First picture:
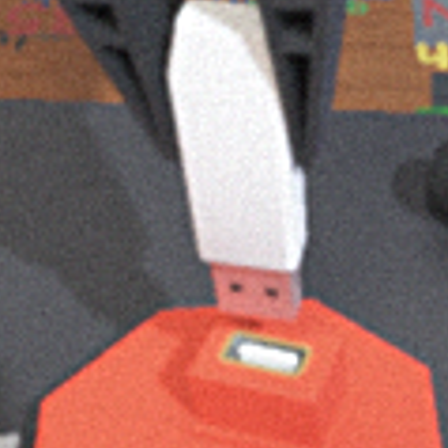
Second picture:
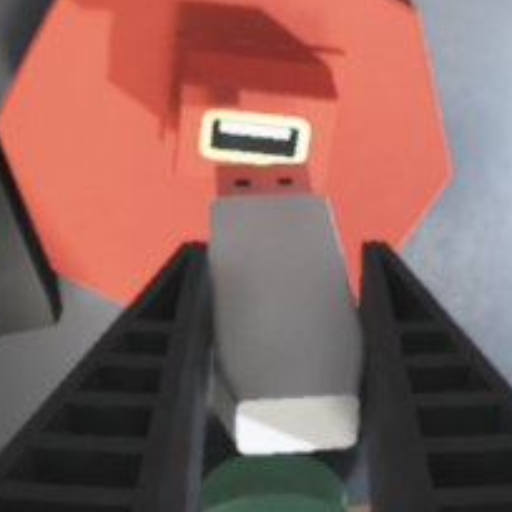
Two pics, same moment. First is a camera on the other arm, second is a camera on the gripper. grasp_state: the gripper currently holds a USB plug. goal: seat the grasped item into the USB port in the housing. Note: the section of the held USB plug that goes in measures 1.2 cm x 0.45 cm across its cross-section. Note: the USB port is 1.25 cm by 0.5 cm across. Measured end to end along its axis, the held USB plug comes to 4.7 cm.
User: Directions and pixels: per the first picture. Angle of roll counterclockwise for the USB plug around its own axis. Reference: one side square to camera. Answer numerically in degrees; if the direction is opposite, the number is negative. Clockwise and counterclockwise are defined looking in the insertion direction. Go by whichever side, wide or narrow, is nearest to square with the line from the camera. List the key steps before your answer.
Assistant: Across its leading end, its midline runs from (222, 301) to (298, 311)
Square to the camera, that would run from (221, 310) to (299, 302)
So it's rolled about 18° clockwise
=> -18
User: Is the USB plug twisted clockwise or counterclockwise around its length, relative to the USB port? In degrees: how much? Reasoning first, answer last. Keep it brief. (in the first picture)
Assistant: Across its leading end, its midline runs from (222, 301) to (298, 311)
Matched to the USB port, that would run from (224, 297) to (297, 315)
So it's rolled about 8° counterclockwise
=> Counterclockwise, 8°
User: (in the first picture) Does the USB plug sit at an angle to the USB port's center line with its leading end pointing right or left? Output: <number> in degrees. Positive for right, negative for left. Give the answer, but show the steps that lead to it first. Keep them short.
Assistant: Leading end at (260, 306)
30 mm back along its center line: (241, 143)
If it were straight, that would be at (230, 141)
The difference has a component of 9.8 px right
At about 7.71 px/mm, that's 9.8 / 7.71 = 1.3 mm
Its back end leans asin(1.3 / 30) = 2° that way, so its leading end points left
=> -2
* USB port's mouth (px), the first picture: (265, 353)
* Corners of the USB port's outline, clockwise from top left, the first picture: (235, 335), (306, 350), (296, 373), (224, 357)
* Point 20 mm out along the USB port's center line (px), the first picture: (248, 261)
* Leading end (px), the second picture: (261, 177)
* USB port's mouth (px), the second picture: (254, 138)
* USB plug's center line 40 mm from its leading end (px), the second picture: (289, 372)
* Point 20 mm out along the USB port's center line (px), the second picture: (256, 208)
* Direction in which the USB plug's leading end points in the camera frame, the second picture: [-0.09, -0.34, 0.94]
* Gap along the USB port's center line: 11.1 mm
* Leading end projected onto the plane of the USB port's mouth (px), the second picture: (259, 140)
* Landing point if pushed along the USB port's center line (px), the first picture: (269, 355)
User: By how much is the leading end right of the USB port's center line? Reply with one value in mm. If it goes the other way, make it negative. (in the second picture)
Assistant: +0.7
